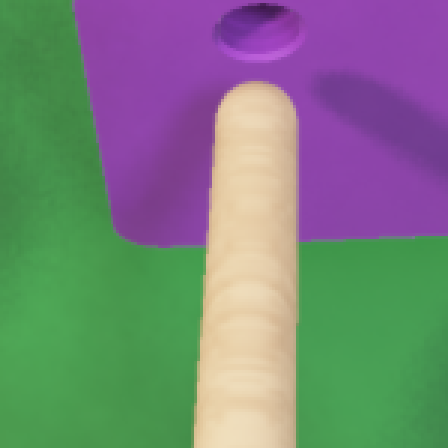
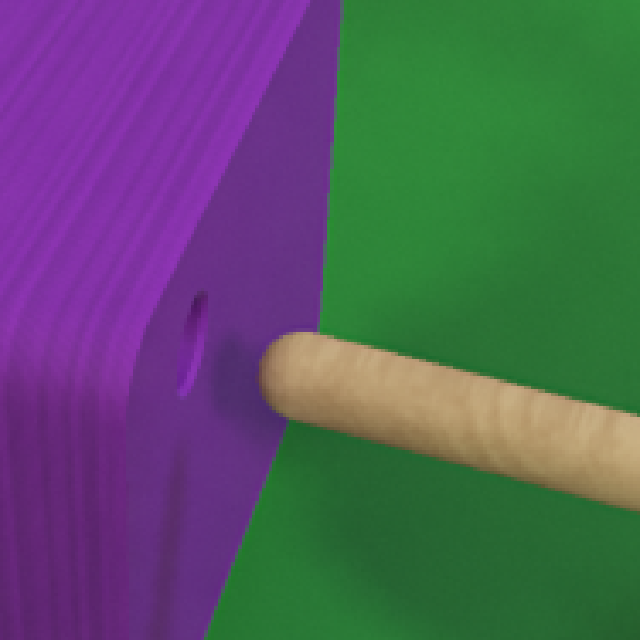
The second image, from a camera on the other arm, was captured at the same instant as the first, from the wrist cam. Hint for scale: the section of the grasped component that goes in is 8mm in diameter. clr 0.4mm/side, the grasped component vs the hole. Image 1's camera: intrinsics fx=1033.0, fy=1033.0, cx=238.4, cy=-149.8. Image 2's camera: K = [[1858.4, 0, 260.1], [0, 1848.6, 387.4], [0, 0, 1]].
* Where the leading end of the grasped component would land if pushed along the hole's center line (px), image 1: (254, 36)
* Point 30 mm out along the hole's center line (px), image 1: (279, 319)
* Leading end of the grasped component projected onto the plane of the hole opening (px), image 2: (191, 351)
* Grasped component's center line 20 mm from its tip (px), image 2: (476, 421)
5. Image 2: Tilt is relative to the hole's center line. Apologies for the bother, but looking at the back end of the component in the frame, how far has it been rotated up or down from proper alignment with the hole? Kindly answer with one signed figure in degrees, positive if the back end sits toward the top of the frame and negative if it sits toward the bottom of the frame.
-3°
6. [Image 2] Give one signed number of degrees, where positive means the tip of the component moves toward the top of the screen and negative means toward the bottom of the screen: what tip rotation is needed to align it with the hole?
-3
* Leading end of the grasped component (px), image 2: (260, 365)
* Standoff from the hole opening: 6.5 mm
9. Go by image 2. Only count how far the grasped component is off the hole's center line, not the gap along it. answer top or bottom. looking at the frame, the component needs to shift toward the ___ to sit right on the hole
top
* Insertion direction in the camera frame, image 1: [-0.04, -0.68, 0.73]
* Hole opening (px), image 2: (192, 343)
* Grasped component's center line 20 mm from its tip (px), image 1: (250, 282)
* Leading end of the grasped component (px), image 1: (257, 88)
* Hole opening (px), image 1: (259, 33)
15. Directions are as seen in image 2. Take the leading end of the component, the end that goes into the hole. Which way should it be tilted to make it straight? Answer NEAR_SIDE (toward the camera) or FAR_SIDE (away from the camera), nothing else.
NEAR_SIDE
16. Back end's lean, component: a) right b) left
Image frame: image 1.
b
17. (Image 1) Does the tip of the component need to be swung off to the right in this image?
No.
